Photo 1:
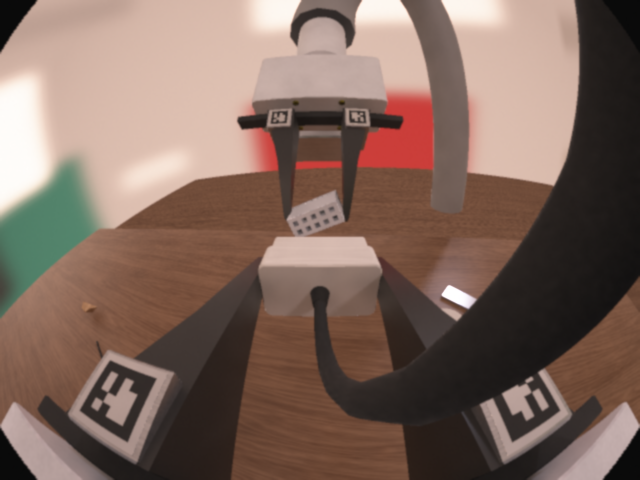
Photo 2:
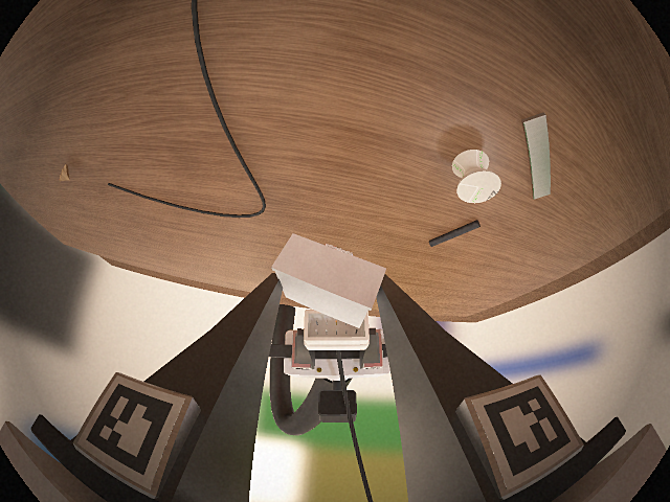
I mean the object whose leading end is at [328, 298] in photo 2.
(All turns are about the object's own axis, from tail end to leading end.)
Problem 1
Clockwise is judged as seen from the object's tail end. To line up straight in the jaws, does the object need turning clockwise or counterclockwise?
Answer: counterclockwise
